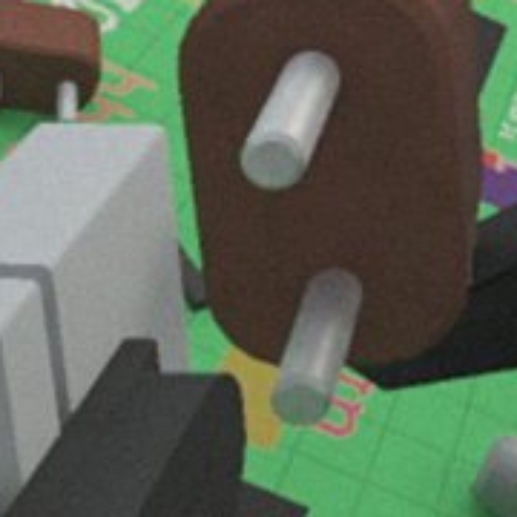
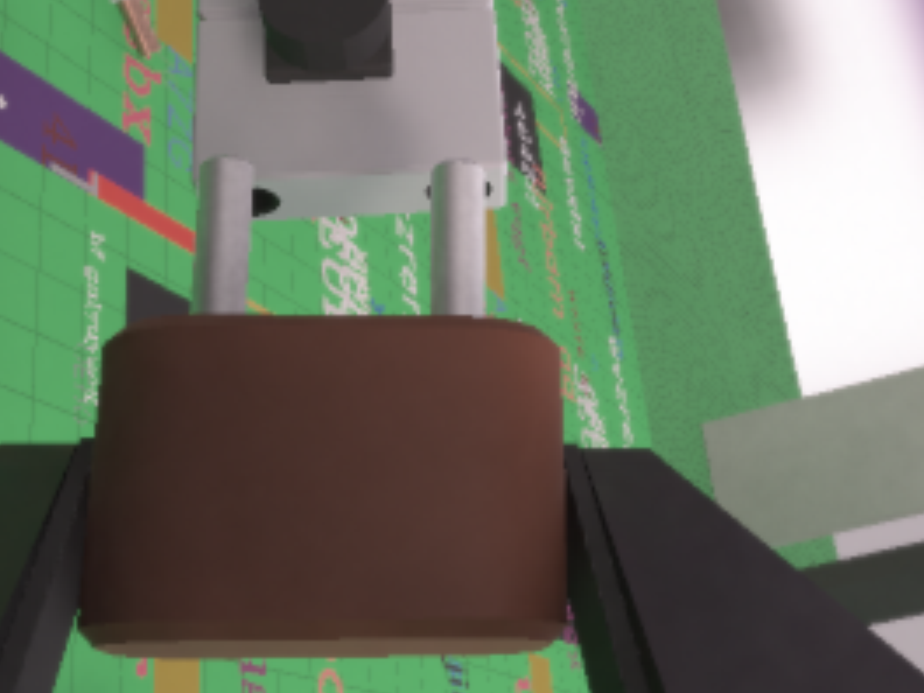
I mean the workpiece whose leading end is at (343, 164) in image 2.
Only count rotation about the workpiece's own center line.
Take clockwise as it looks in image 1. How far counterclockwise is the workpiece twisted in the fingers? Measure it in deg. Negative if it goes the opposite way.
-3
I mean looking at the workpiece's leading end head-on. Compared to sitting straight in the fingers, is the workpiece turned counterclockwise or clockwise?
Clockwise
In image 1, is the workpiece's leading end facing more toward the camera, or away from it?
Toward
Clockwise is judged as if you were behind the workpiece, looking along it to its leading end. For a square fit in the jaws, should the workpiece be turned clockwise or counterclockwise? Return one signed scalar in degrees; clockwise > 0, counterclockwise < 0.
3
